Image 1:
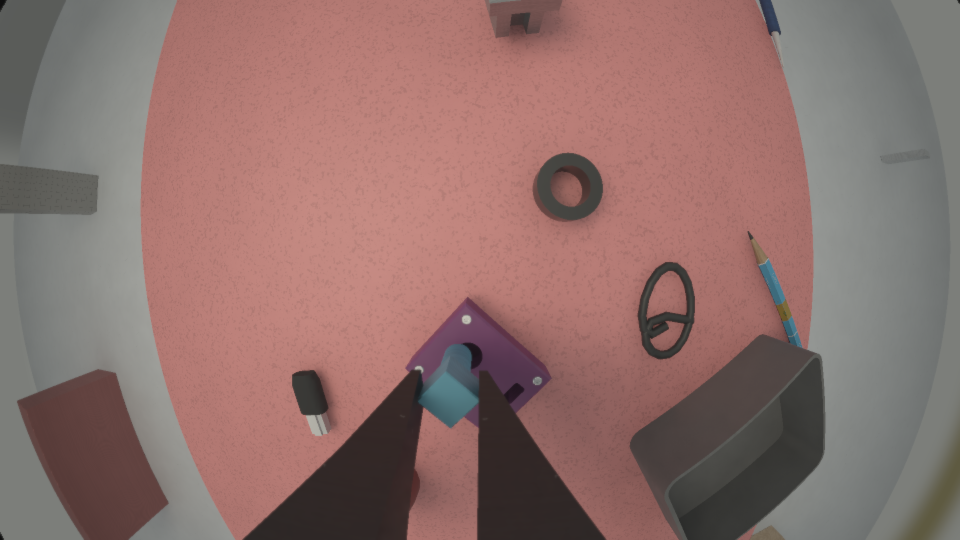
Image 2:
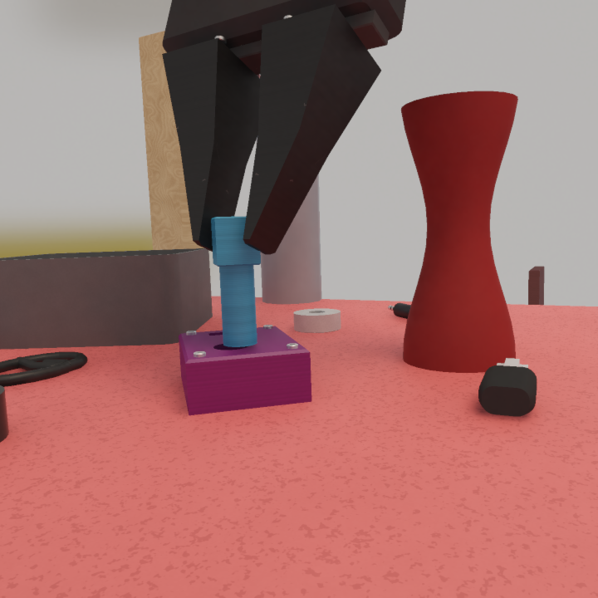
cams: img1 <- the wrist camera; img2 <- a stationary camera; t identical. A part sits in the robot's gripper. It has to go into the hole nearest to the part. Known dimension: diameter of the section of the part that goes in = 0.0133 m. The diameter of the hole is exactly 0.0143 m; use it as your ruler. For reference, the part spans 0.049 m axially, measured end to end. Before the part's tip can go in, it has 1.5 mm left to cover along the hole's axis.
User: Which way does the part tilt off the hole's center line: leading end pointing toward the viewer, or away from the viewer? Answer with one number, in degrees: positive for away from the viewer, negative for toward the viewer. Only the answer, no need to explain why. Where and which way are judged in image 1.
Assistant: 0.0

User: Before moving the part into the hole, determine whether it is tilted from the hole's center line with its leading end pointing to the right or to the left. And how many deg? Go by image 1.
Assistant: 0.0 deg

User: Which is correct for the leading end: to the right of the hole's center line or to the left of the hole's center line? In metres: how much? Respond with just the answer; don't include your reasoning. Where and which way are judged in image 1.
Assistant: left, 0.0048 m

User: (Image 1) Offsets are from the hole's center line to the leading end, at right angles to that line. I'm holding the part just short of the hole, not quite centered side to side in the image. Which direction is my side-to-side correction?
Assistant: Rightward.
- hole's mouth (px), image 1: [468, 356]
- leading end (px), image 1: [457, 356]
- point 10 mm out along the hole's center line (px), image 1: [467, 363]
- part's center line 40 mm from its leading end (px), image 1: [450, 391]
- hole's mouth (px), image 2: [231, 346]
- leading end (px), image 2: [240, 343]
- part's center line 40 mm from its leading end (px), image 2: [235, 241]
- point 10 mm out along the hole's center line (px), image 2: [230, 321]
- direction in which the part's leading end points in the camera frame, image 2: [0.04, 0.99, 0.13]
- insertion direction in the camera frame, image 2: [0.04, 0.99, 0.13]
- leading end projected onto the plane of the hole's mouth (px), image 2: [240, 347]
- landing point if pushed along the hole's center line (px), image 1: [458, 355]

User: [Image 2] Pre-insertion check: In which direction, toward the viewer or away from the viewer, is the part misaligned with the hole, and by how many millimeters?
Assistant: Toward the viewer, 3.3 mm

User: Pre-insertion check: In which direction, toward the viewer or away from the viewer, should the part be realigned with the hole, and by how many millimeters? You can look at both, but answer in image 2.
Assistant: Away from the viewer, 3.3 mm
